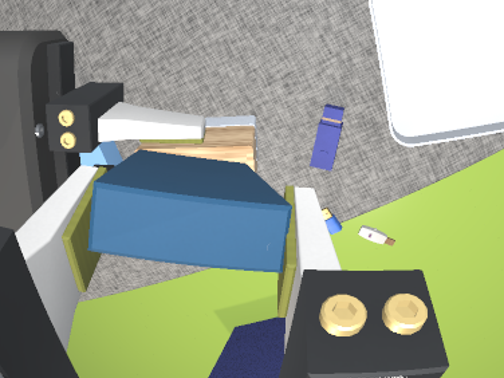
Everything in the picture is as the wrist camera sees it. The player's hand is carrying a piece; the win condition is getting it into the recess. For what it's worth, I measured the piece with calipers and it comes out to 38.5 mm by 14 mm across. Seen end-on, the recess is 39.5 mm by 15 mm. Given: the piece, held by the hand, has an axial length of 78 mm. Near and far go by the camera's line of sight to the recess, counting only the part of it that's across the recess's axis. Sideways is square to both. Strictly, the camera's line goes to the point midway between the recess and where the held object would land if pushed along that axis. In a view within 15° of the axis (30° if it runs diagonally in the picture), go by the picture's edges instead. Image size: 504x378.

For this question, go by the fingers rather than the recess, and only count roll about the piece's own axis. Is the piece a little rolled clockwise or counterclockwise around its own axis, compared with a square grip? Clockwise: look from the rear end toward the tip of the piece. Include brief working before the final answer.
Across its tip, its midline runs from (140, 168) to (240, 181)
Square in the fingers, that would run from (139, 170) to (240, 179)
So it's rolled about 3° clockwise
Answer: clockwise

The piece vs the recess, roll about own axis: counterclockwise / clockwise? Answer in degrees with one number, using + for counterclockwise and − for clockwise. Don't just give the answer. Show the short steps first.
Across its tip, its midline runs from (140, 168) to (240, 181)
Matched to the recess, that would run from (139, 178) to (240, 171)
So it's rolled about 11° clockwise
Answer: -11

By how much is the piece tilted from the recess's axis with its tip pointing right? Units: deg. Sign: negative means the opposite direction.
-3

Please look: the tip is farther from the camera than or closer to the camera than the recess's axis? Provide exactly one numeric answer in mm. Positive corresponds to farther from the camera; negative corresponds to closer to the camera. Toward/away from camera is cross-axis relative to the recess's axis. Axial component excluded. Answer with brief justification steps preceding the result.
Tip at (190, 175), recess at (194, 173)
Gap along the axis ≈ 4.0 mm
Pushed straight in, it lands at (191, 171)
Its miss has a component of 0.6 px closer to the camera
Scale that way ≈ 2.47 px/mm
Offset = 0.6 / 2.47 = 0.2 mm
Answer: -0.2

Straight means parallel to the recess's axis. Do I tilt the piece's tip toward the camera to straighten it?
Yes.

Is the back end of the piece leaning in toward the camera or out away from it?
toward
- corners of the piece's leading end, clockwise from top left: (141, 152), (242, 165), (238, 197), (138, 184)
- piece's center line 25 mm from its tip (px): (189, 186)
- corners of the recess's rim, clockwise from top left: (140, 155), (246, 152), (249, 190), (145, 192)
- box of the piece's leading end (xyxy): [138, 152, 242, 197]
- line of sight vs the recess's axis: 23 deg
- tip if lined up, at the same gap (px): (192, 177)
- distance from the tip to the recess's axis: 1.1 mm
